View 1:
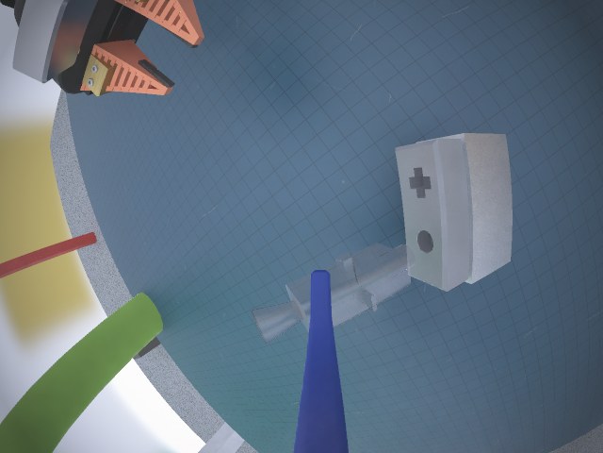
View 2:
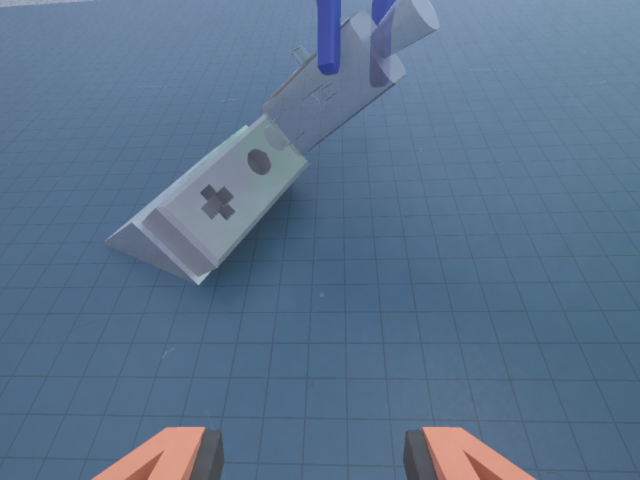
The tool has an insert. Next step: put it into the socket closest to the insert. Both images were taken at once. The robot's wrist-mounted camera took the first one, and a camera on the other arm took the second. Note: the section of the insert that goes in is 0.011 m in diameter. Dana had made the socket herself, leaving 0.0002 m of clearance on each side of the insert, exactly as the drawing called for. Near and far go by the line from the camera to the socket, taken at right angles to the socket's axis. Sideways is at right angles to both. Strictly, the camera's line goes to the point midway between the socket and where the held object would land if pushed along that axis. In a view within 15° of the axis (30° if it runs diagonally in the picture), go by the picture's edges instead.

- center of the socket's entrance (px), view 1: [424, 241]
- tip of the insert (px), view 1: [407, 255]
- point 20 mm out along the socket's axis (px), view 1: [393, 253]
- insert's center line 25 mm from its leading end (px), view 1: [362, 279]
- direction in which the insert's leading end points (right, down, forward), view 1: [0.90, -0.35, 0.26]
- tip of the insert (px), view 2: [275, 138]
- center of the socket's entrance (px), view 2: [259, 161]
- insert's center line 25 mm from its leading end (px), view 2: [316, 101]
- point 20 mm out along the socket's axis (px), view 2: [285, 141]
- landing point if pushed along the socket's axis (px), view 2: [256, 153]
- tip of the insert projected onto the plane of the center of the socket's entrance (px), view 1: [429, 246]
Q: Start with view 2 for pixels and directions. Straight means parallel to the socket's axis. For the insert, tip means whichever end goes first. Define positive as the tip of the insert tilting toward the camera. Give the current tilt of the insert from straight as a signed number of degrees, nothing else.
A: 7
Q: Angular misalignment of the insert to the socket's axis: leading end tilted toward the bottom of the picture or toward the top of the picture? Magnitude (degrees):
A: 1 deg down
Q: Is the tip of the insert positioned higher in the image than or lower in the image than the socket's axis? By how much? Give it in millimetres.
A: 3.2 mm higher
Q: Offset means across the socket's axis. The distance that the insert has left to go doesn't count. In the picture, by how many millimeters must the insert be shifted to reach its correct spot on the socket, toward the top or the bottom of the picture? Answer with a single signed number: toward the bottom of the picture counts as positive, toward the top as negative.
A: +3.2 mm
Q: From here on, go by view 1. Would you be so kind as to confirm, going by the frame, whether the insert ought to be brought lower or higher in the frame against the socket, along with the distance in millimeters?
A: Higher, 2.9 mm
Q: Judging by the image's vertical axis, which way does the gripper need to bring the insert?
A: Up
